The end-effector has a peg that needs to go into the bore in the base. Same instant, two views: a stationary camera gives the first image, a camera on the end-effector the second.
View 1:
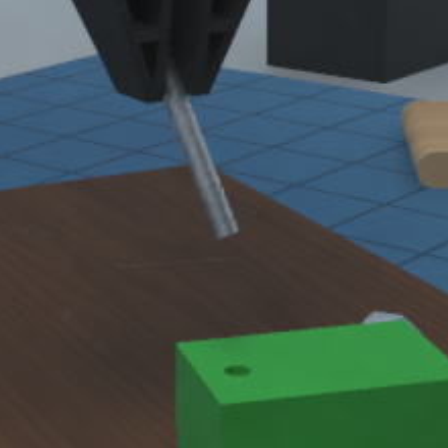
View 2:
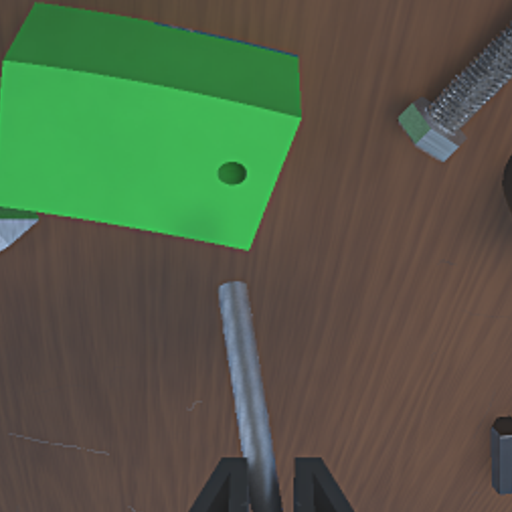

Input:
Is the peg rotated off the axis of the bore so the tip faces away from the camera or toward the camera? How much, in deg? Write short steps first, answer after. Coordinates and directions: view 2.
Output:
If it were straight, the peg would be seen about 44° from end-on
It's seen about 68° from end-on
Its rear end leans 68 - 44 = 24° away from the camera, so its tip points toward the camera
So: toward, 24°
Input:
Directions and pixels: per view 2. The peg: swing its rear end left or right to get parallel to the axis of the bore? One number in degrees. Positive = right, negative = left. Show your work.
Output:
Tip at (232, 287)
30 mm back along its center line: (261, 472)
If it were straight, that would be at (225, 443)
The difference has a component of 39.1 px right
At about 7.02 px/mm, that's 39.1 / 7.02 = 5.6 mm
Its rear end leans asin(5.6 / 30) = 11° that way, so its tip points left
So: -11
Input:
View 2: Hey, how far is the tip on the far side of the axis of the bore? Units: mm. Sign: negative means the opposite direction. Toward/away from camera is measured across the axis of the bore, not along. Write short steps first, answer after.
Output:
View 2: tip at (232, 287), bore at (232, 173)
View 1: tip at (227, 235), bore at (237, 370)
Let g be the gap along the axis, d the offset away from view 2's camera, and s the offset to the right in view 2
s ≈ 1.0 mm
In view 2 it looks 18.1 mm out along the axis: 0.59 g + 0.81 d = 18.1
In view 1 it looks 26.4 mm out along the axis: 0.92 g + 0.33 d - 0.19 s = 26.4
Solving: g = 28.3 mm, d = 1.8 mm
So: +1.8
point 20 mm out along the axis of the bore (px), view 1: (237, 275)
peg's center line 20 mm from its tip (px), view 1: (191, 140)
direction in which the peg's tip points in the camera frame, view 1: [0.35, 0.93, -0.08]
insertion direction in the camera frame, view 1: [0.03, 0.98, 0.21]
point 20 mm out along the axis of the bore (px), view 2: (228, 244)
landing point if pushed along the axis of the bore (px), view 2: (237, 182)
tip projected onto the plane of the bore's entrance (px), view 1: (228, 368)
